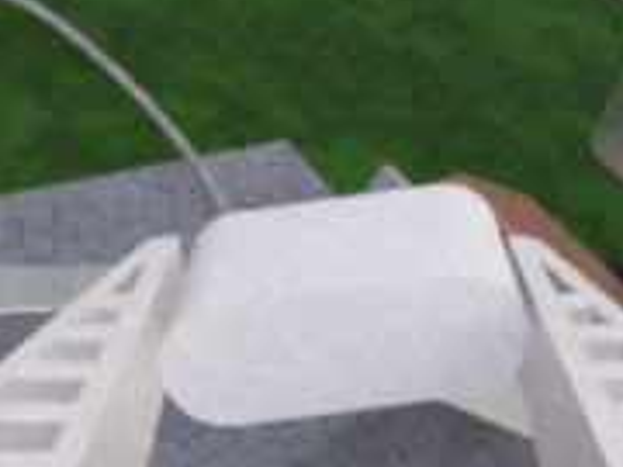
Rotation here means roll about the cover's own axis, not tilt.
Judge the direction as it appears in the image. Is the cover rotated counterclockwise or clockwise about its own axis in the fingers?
Counterclockwise
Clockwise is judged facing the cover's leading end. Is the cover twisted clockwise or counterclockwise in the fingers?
Clockwise
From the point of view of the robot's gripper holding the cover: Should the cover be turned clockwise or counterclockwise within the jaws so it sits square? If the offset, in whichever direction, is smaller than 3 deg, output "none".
Clockwise
